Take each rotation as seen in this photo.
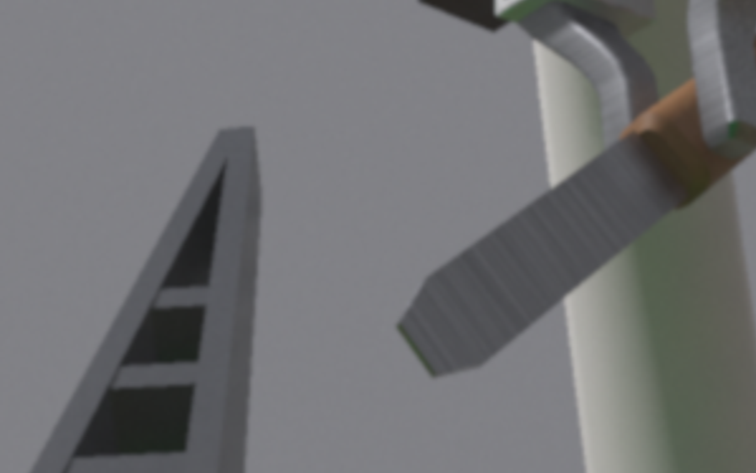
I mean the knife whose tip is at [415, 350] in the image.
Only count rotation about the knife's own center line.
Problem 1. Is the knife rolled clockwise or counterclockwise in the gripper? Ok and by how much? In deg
counterclockwise, 11 deg
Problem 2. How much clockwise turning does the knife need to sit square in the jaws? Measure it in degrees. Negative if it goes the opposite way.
11
